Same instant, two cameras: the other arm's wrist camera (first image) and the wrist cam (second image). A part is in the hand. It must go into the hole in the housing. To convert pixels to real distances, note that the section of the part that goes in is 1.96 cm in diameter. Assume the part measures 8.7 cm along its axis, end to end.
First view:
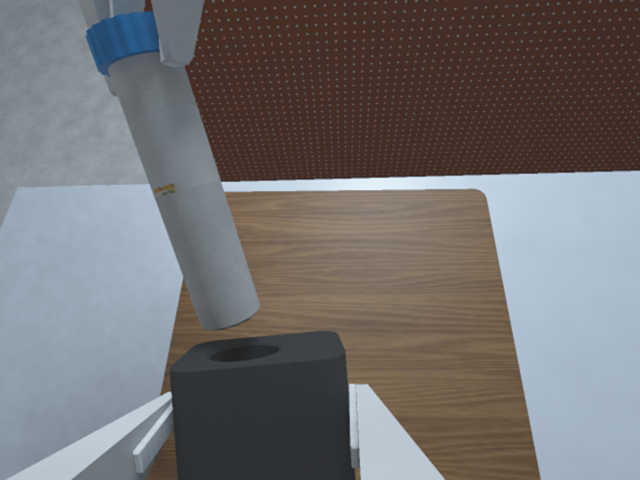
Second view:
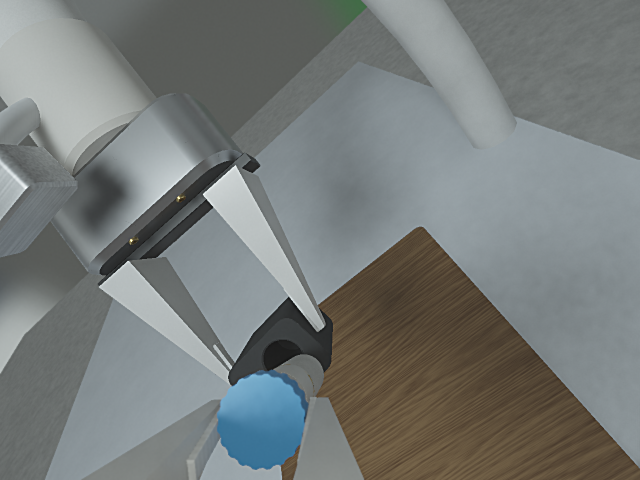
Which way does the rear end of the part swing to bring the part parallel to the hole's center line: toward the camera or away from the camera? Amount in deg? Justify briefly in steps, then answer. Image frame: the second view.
Tip at (303,375)
50 mm back along its center line: (285,394)
If it were straight, that would be at (291,437)
The difference has a component of 36.3 px toward the camera
At about 2.59 px/mm, that's 36.3 / 2.59 = 14.0 mm
Its rear end leans asin(14.0 / 50) = 16° that way, so its tip points away from the camera
Answer: Away, 16 deg
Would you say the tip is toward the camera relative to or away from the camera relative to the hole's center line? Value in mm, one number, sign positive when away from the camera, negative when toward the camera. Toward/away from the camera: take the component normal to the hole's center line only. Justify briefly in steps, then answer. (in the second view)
The second view: tip at (303,375), hole at (283,360)
The first view: tip at (231,316), hole at (245,350)
Let g be the gap along the axis, d the offset away from the second view's camera, and s the offset to the right in the second view
s ≈ 11.7 mm
In the second view it looks 3.6 mm out along the axis: 0.42 g + 0.91 d - 0.06 s = 3.6
In the first view it looks 11.2 mm out along the axis: 0.97 g + 0.08 d + 0.22 s = 11.2
Solving: g = 8.8 mm, d = 0.6 mm
Answer: +0.6
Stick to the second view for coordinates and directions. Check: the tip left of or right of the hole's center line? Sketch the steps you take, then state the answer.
Tip at (303,375), hole at (283,360)
Gap along the axis ≈ 8.8 mm
Pushed straight in, it lands at (305,367)
Its miss has a component of 23.2 px right
Scale that way ≈ 1.98 px/mm
Offset = 23.2 / 1.98 = 11.7 mm
Answer: Right
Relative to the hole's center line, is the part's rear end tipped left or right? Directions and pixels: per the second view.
Left
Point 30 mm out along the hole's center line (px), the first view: (237,250)
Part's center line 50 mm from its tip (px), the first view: (180,164)
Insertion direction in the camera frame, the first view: [0.08, 1.00, -0.01]
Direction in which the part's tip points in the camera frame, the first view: [0.25, 0.94, 0.25]
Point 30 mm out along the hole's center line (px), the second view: (273,388)
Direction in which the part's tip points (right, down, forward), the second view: [0.09, 0.18, 0.98]
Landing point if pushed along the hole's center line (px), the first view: (233,344)
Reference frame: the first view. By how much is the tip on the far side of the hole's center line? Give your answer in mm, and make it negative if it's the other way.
+11.3
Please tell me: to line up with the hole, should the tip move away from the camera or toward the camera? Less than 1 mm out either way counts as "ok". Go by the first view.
Toward
